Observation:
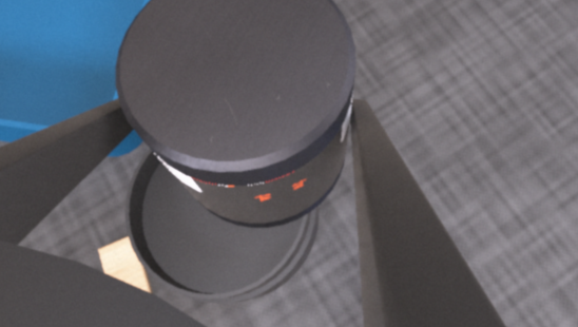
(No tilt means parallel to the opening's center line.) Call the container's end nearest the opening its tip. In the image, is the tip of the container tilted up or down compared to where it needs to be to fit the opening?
down
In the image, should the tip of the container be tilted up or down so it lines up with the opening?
up
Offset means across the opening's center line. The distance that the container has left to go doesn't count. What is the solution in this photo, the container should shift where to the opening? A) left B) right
A
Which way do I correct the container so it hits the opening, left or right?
left
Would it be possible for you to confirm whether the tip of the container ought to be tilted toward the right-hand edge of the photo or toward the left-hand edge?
It ought to be tilted toward the right-hand edge.
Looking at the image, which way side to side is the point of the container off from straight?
Left
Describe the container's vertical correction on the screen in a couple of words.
Move it down
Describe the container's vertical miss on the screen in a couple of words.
Too far up
